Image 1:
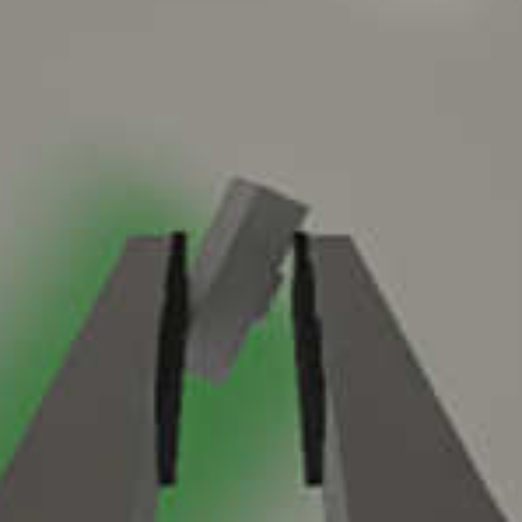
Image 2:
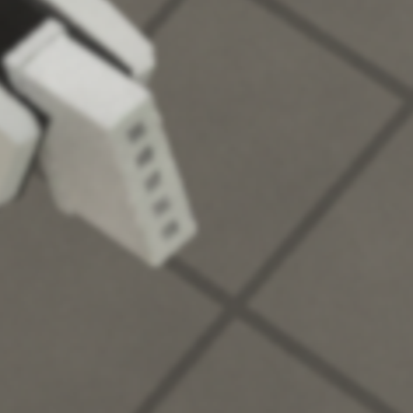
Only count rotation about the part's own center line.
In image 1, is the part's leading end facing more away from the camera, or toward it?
away
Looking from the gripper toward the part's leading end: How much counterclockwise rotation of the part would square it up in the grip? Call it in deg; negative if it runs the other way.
27
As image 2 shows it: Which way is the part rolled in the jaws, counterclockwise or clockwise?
counterclockwise
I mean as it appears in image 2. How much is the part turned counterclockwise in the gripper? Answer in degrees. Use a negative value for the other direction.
27
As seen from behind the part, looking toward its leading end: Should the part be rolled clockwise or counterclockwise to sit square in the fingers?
counterclockwise
